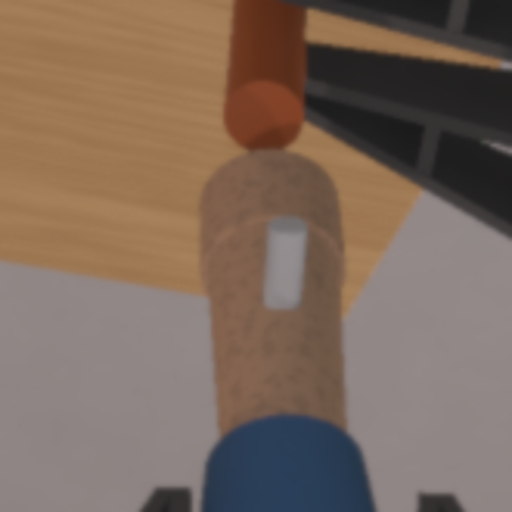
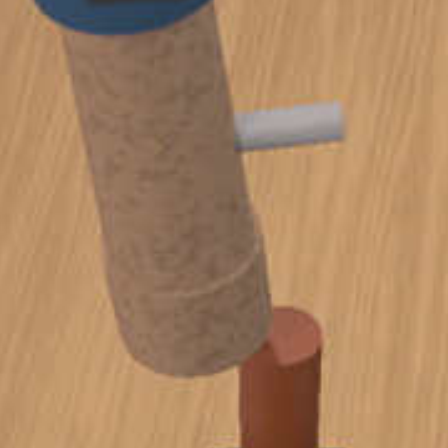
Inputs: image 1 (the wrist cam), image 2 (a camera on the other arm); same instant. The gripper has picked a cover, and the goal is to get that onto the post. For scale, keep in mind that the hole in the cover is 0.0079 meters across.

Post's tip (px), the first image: [263, 118]
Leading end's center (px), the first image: [269, 205]
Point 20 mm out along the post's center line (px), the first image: [256, 242]
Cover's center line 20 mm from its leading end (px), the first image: [278, 354]
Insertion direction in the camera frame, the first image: [0.02, -0.68, 0.73]
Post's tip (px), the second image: [280, 334]
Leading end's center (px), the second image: [196, 321]
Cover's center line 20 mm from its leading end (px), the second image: [160, 135]
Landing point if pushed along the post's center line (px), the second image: [197, 347]
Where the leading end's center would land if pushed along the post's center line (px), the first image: [270, 187]
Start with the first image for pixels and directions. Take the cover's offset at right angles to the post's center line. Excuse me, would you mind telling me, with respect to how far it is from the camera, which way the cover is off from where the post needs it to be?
Too far from the camera
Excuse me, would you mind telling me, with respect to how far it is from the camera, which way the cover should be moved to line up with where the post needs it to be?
Nearer the camera
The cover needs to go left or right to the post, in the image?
Left
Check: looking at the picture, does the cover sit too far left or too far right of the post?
Too far right
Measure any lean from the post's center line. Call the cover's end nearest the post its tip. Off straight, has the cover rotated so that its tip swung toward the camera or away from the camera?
Toward the camera
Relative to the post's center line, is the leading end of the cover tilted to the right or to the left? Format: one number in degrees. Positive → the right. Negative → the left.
-4
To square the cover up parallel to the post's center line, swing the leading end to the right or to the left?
Right
